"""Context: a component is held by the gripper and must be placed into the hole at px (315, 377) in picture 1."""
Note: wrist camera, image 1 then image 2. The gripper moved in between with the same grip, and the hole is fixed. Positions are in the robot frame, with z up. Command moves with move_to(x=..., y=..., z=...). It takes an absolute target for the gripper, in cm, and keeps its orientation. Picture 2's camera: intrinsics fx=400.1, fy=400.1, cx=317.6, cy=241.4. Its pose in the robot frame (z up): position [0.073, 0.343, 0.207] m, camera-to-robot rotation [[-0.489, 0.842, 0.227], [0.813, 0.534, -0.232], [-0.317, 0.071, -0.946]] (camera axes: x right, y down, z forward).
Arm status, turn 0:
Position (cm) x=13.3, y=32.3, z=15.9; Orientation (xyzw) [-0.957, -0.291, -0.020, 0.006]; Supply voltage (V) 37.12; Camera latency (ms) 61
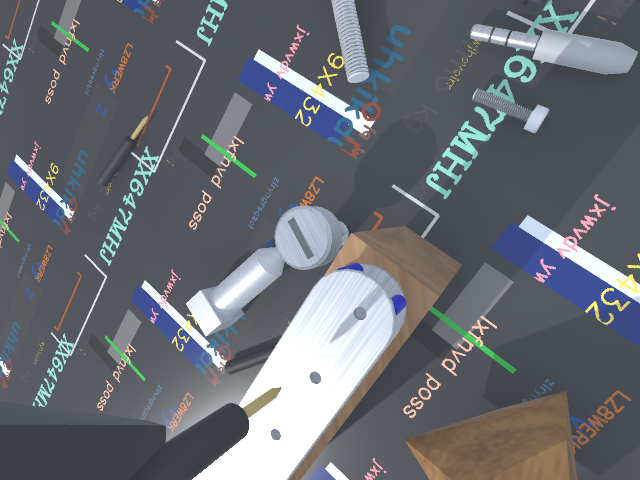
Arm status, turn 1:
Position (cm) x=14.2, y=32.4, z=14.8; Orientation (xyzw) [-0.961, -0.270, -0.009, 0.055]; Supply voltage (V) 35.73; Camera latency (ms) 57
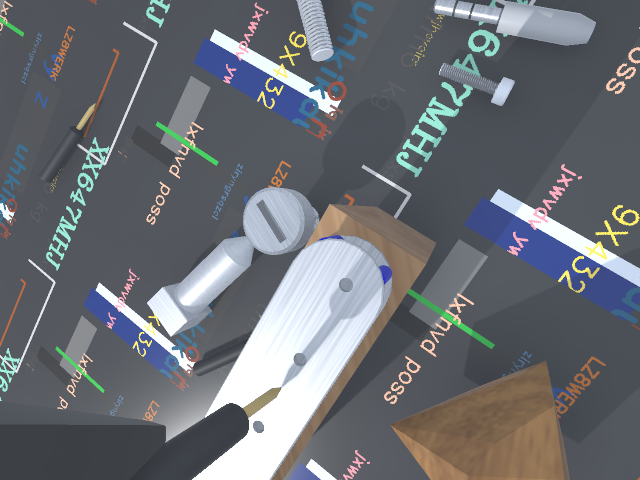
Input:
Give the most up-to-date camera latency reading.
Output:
57 ms
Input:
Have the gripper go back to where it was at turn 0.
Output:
move_to(x=13.3, y=32.3, z=15.9)
